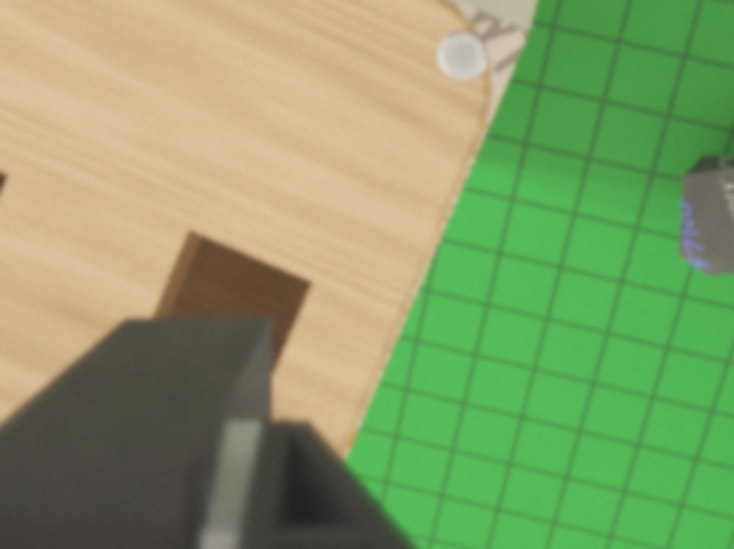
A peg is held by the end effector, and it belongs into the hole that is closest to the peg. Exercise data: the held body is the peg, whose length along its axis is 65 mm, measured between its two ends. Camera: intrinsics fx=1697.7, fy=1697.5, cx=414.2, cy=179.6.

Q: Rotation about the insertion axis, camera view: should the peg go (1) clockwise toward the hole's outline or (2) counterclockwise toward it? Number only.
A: 1
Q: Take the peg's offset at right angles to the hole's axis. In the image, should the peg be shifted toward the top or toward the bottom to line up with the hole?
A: Toward the top
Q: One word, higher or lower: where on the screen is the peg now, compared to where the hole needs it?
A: lower
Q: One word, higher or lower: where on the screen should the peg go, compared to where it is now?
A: higher
